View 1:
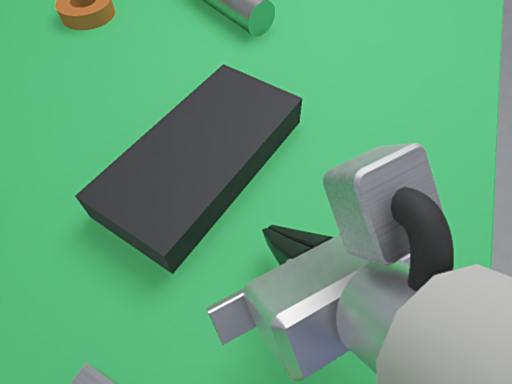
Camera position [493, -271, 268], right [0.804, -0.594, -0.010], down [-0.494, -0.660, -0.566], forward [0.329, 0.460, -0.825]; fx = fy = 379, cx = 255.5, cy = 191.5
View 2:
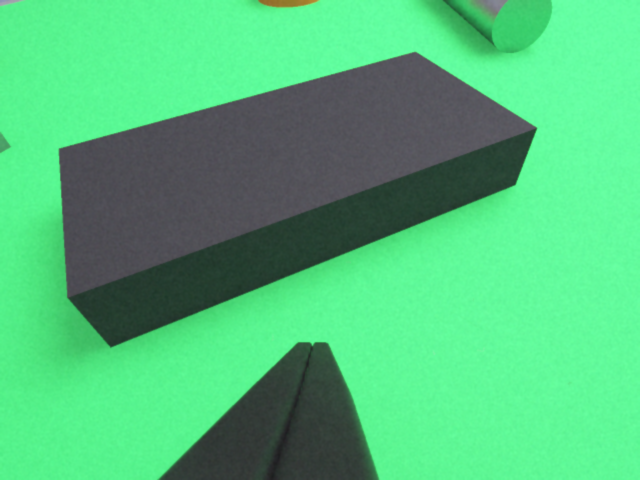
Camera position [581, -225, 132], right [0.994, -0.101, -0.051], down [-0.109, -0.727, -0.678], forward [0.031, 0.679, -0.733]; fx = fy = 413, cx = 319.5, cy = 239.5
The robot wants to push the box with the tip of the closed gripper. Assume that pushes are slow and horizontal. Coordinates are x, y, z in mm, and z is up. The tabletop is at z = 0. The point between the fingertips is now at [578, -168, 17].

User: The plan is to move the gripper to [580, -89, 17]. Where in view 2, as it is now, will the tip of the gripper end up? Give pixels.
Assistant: [300, 191]

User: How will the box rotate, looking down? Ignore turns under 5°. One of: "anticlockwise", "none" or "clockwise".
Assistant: none
